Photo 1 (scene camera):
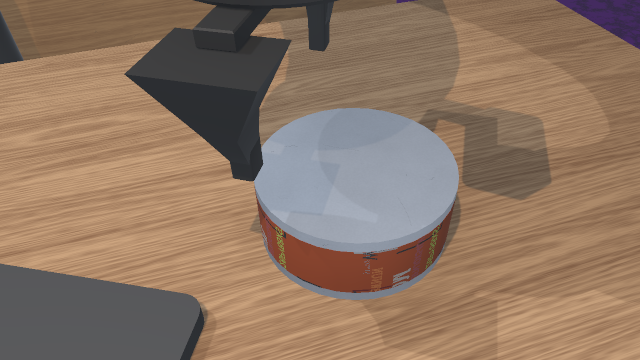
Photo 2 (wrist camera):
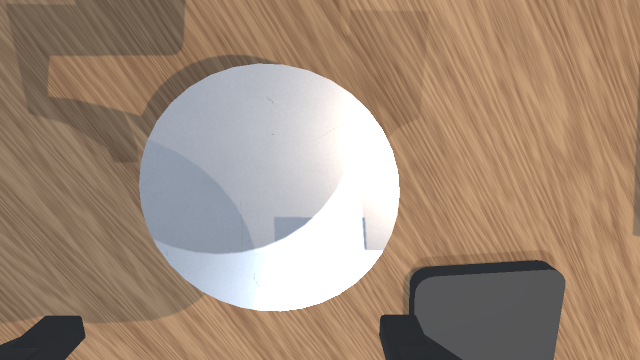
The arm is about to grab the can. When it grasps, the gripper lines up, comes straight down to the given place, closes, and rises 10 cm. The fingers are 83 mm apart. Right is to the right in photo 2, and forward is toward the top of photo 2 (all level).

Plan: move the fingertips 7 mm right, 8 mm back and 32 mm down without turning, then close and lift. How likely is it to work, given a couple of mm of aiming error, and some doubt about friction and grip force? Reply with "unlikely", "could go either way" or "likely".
unlikely
